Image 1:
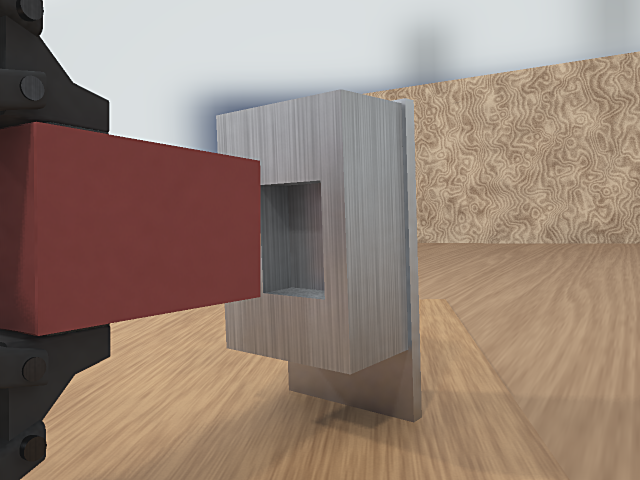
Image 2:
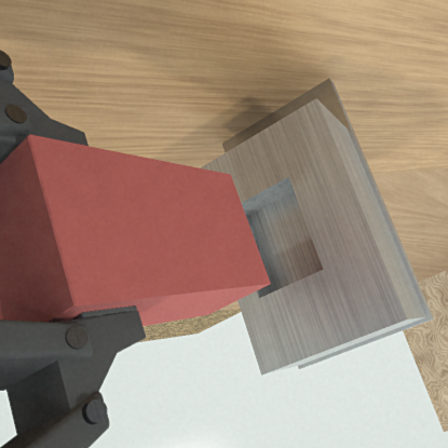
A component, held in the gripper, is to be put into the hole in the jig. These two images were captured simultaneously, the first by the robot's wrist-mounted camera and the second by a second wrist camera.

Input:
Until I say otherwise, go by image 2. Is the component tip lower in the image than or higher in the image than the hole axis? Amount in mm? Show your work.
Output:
Leading end at (220, 245), hole at (274, 237)
Gap along the axis ≈ 35.8 mm
Pushed straight in, it lands at (268, 255)
Its miss has a component of 18.6 px toward the bottom of the picture
Scale that way ≈ 2.41 px/mm
Offset = 18.6 / 2.41 = 7.7 mm
Answer: lower, 7.7 mm

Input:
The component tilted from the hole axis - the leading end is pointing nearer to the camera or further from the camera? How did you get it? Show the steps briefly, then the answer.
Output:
If it were straight, the component would be seen about 35° from end-on
It's seen about 41° from end-on
Its tail end leans 41 - 35 = 6° further from the camera, so its leading end points nearer to the camera
Answer: nearer

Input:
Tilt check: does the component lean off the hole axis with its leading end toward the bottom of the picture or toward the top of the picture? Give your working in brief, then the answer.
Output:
Leading end at (220, 245)
50 mm back along its center line: (93, 245)
If it were straight, that would be at (109, 223)
The difference has a component of 25.4 px toward the bottom of the picture
At about 3.88 px/mm, that's 25.4 / 3.88 = 6.5 mm
Its tail end leans asin(6.5 / 50) = 7° that way, so its leading end points toward the top of the picture
Answer: up
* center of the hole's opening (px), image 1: (290, 239)
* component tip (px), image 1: (223, 229)
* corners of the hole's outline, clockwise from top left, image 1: (258, 185), (320, 180), (324, 299), (263, 293)
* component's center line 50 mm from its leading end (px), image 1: (80, 229)
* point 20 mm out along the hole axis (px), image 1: (250, 243)
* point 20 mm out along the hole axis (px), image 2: (249, 230)
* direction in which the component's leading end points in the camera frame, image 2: [0.53, -0.01, 0.85]
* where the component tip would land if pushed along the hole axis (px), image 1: (299, 223)
